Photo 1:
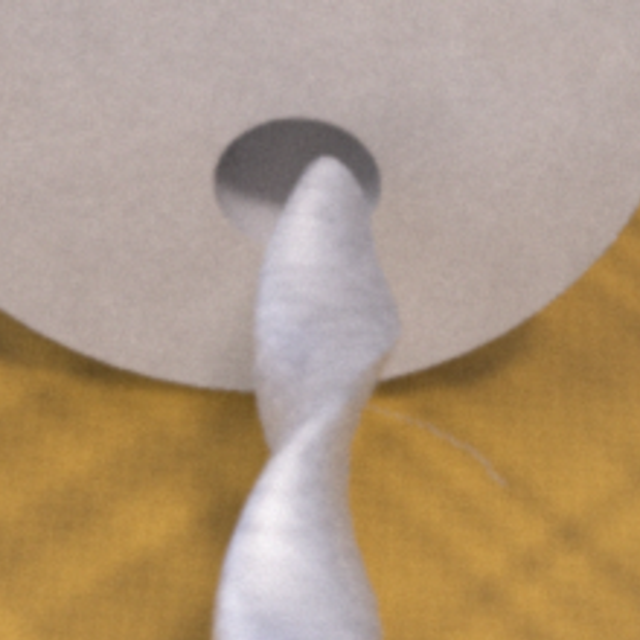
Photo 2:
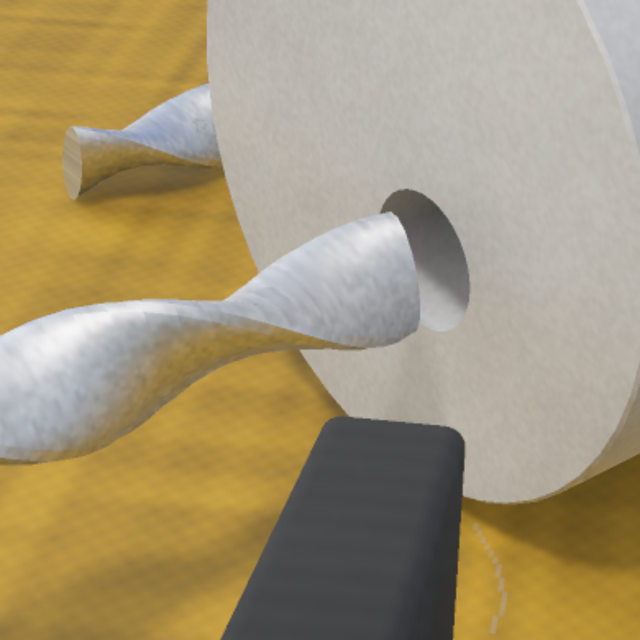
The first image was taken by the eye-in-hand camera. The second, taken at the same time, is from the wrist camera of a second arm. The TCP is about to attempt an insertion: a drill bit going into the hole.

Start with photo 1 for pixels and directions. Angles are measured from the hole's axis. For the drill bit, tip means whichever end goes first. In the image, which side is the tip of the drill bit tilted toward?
Right

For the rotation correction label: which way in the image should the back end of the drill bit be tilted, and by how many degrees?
Right, 3°

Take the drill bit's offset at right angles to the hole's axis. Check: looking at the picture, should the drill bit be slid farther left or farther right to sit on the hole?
Farther left

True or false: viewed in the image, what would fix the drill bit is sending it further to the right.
False

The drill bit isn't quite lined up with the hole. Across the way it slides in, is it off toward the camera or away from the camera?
toward

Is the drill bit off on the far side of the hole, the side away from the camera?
No
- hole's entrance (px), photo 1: (297, 186)
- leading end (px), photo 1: (337, 213)
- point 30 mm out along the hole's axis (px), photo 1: (284, 491)
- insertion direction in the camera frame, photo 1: [0.03, -0.84, 0.54]
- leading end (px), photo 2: (401, 273)
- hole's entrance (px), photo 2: (422, 260)
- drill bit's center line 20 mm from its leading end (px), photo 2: (184, 345)
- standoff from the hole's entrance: 5 mm
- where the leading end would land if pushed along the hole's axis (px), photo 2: (444, 257)
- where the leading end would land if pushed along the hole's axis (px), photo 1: (338, 172)
